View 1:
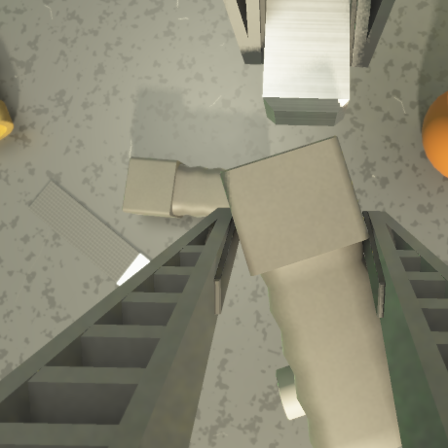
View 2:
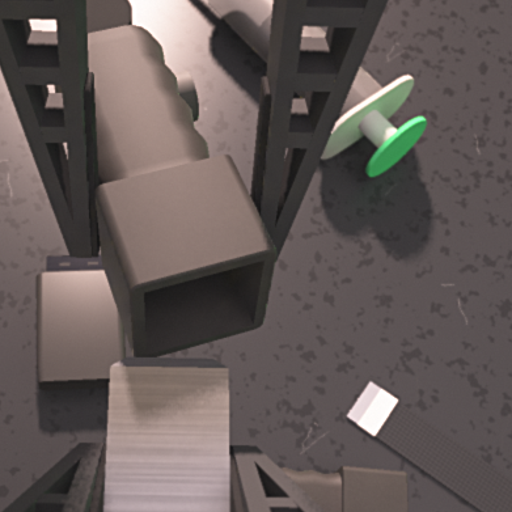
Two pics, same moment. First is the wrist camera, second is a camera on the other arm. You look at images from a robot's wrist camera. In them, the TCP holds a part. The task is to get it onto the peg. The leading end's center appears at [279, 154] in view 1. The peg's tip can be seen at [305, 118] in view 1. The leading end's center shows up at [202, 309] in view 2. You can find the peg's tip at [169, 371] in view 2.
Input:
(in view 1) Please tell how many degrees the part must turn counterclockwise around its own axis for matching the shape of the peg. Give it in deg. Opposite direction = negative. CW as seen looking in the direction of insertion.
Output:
-1.1

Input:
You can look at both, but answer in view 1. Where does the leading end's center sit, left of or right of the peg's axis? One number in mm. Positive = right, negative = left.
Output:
-4.6

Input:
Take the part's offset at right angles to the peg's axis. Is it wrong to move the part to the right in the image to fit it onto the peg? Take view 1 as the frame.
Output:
No

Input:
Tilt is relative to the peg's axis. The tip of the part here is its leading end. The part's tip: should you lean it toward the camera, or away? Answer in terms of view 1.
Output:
away

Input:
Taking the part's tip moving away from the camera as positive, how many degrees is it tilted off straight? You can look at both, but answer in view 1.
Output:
-9.2°

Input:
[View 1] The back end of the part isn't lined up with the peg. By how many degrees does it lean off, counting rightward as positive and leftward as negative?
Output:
+19.0°

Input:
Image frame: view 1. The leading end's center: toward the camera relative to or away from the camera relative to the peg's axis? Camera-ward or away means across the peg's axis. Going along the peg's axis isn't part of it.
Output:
Toward

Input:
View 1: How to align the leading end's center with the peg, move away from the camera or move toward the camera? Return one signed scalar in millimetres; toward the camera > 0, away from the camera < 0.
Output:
-4.2
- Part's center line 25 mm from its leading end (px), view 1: [321, 287]
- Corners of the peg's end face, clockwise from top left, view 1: [273, 110], [337, 112], [333, 126], [275, 124]
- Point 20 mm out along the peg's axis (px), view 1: [302, 224]
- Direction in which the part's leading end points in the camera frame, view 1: [-0.30, -0.95, 0.07]
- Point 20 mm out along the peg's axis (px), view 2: [171, 245]
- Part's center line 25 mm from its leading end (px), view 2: [150, 180]
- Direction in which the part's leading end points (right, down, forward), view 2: [0.31, 0.81, -0.50]
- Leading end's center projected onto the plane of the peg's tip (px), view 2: [202, 362]
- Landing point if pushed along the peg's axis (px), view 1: [281, 112]

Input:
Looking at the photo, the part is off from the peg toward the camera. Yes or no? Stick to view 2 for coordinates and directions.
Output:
Yes

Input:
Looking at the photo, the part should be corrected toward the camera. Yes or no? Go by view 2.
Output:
No
